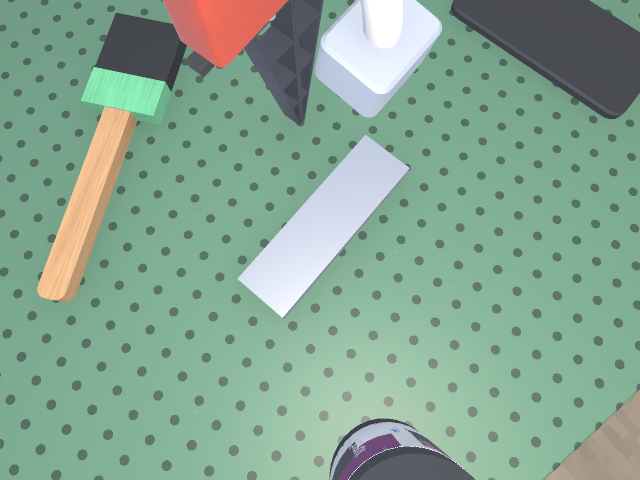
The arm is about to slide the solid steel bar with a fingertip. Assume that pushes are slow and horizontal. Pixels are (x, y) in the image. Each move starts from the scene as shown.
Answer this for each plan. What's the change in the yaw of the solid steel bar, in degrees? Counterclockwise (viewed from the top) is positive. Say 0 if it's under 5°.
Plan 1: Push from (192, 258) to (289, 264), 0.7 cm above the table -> 19
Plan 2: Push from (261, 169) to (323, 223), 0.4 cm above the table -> 0
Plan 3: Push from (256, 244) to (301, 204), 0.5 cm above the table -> 0
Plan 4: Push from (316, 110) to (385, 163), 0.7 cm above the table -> -19
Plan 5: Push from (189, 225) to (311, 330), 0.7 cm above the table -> 40
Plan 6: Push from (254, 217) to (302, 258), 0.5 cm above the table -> 23
